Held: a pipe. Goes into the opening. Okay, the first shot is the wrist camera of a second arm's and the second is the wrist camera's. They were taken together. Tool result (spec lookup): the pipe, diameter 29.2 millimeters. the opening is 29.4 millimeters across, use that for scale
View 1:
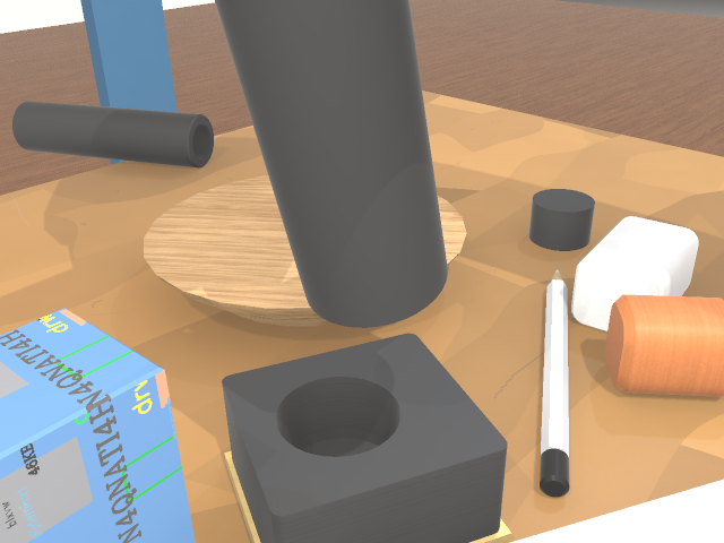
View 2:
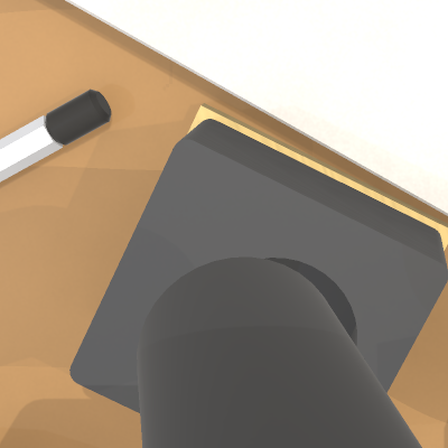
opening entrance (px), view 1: (338, 413)
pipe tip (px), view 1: (375, 277)
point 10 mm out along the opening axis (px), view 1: (336, 379)
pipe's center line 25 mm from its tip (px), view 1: (351, 172)
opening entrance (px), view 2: (276, 335)
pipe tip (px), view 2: (240, 355)
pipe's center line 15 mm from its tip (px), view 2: (253, 395)
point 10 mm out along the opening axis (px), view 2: (271, 355)
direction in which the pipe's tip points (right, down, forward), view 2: [-0.21, -0.19, 0.96]
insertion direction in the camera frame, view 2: [0.04, -0.20, 0.98]
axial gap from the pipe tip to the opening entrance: 39.9 mm
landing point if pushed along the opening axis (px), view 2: (269, 276)
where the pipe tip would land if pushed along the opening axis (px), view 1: (377, 431)
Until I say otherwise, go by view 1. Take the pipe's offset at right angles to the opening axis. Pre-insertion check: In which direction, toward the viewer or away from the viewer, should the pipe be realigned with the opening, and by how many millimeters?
Away from the viewer, 6.9 mm
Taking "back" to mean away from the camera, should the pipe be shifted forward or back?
back
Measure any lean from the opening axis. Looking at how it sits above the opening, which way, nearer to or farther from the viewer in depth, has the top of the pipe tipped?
Toward the viewer
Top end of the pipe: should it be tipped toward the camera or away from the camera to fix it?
away
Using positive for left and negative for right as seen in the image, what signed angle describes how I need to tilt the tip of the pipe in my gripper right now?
10°
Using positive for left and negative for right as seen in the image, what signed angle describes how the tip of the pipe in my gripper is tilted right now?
-10°
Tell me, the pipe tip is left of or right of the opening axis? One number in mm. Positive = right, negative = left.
8.9
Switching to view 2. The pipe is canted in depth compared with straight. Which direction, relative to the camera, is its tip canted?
Away from the camera
